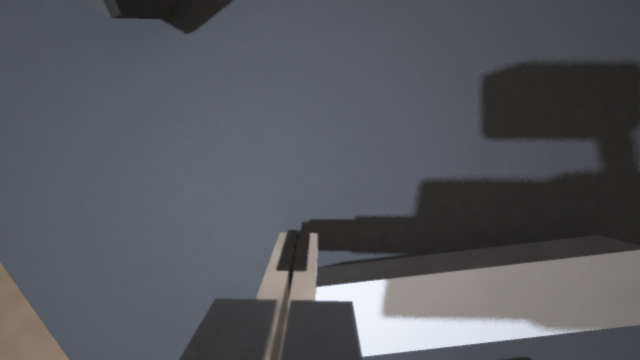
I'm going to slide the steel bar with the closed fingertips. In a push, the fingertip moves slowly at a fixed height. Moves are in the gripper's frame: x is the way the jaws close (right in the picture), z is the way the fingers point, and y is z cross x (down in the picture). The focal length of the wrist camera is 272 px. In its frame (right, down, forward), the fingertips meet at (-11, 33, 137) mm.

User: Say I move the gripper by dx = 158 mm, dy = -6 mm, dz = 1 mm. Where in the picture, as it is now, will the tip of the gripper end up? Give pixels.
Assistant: (612, 239)

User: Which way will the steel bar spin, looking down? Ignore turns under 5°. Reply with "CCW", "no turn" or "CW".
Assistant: no turn

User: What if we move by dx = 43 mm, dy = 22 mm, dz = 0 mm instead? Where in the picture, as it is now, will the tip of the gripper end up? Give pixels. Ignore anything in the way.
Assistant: (380, 285)

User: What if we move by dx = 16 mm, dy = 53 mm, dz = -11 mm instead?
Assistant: (328, 353)
